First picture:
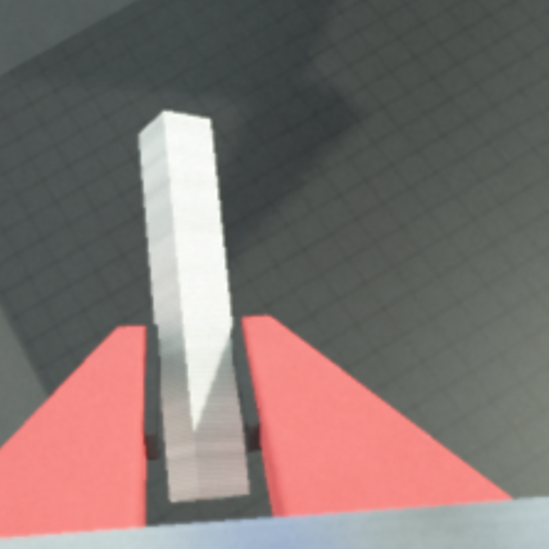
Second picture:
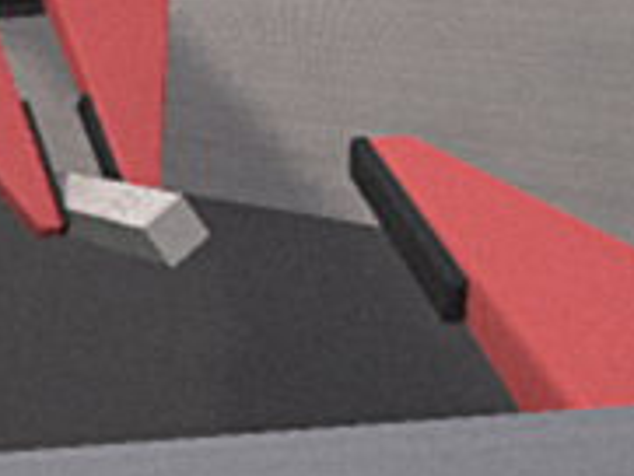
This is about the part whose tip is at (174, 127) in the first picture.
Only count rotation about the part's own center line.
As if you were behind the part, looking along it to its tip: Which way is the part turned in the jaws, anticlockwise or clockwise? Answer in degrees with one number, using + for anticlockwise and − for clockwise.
-32

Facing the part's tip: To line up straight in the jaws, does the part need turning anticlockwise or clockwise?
Clockwise

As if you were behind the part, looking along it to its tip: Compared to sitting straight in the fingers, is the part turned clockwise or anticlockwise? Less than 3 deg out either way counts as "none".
Clockwise

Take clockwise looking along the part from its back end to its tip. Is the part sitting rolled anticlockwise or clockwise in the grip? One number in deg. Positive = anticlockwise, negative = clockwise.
-32

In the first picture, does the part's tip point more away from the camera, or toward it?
Away
